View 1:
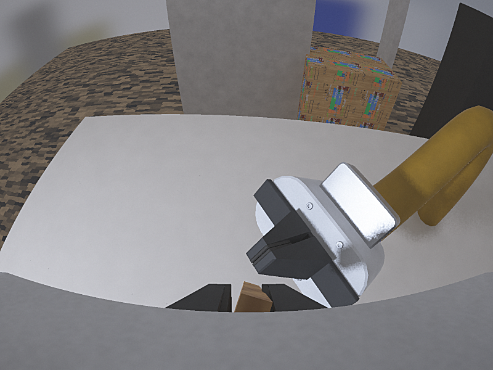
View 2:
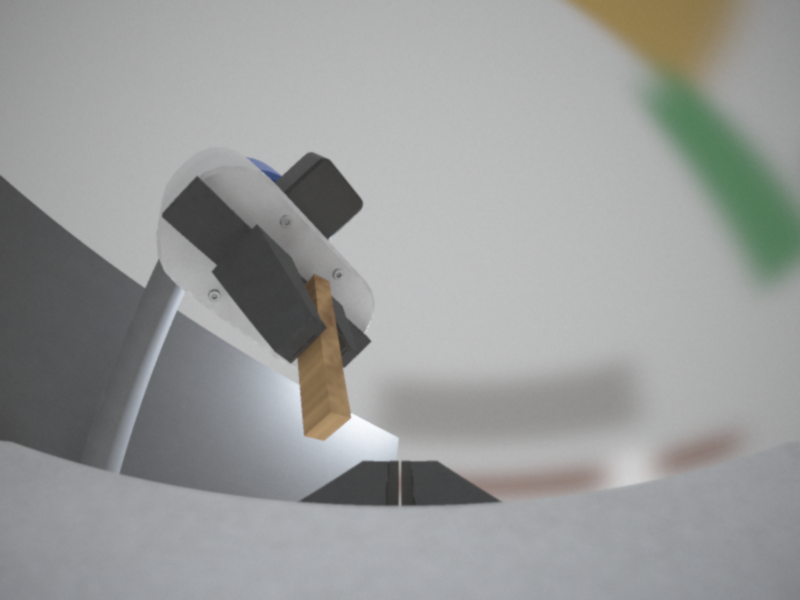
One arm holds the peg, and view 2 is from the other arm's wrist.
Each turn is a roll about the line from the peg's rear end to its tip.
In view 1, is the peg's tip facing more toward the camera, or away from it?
Away
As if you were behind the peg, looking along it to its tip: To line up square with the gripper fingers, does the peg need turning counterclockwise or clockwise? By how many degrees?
17° counterclockwise
